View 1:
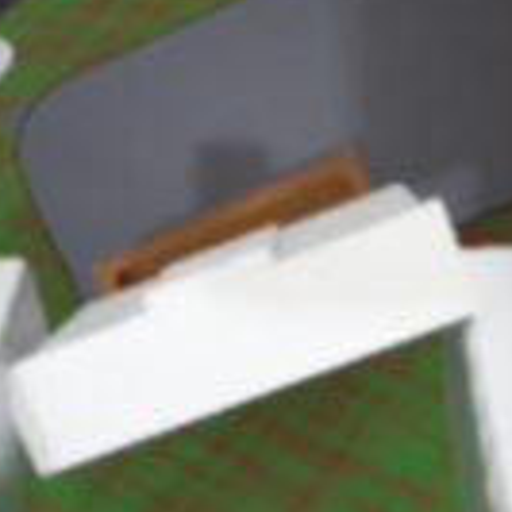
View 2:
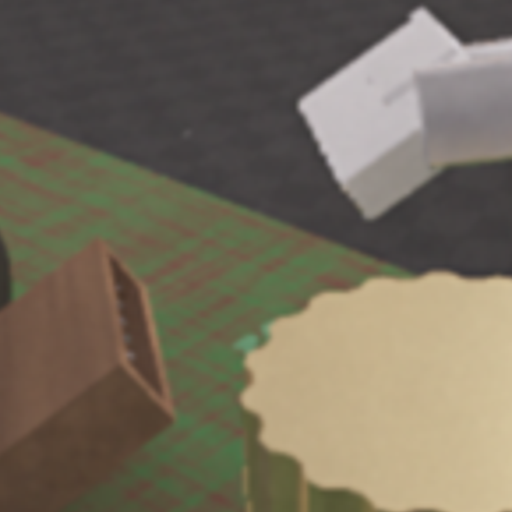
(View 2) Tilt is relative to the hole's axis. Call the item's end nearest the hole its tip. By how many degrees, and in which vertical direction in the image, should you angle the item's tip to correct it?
2° down
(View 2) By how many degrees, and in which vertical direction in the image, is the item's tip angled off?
2° up
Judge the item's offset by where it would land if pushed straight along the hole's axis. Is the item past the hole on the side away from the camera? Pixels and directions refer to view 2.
Yes
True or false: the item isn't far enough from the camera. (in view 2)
False
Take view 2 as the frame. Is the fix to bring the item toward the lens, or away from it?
Toward the lens, 3.5 mm.
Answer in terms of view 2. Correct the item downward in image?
Yes
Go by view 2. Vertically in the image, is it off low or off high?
High
